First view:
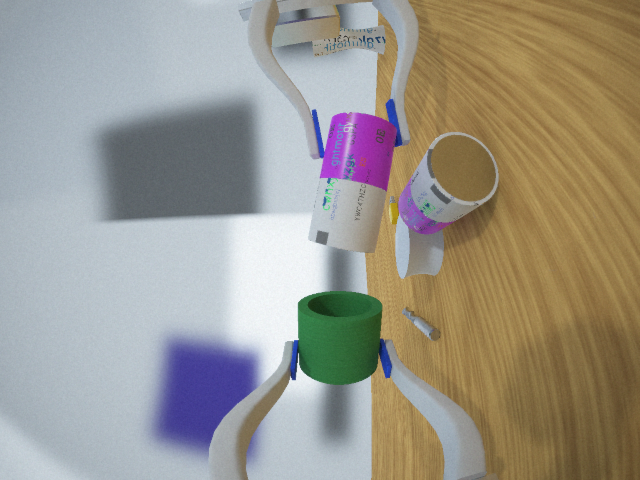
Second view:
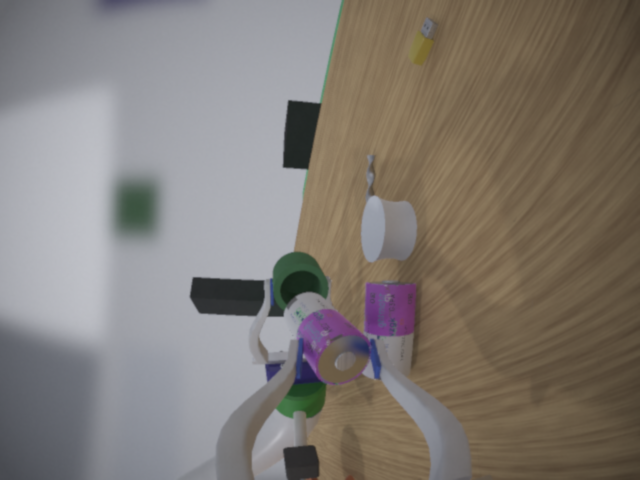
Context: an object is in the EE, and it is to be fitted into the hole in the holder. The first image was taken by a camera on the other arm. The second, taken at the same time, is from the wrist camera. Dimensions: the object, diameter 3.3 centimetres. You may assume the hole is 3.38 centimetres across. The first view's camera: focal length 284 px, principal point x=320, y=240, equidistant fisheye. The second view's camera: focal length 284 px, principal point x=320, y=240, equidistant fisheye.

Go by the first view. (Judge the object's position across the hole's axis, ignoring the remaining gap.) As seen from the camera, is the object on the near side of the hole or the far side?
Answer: near

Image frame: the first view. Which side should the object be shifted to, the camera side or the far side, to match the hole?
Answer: The far side, 4.5 mm.

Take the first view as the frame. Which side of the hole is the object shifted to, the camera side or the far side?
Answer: The camera side, 4.5 mm.

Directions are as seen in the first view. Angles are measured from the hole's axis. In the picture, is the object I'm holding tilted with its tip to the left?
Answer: Yes

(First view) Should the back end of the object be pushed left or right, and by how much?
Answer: Left, 11°

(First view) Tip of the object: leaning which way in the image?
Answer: Left

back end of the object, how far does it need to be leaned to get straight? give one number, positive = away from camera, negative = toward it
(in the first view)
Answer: -4°
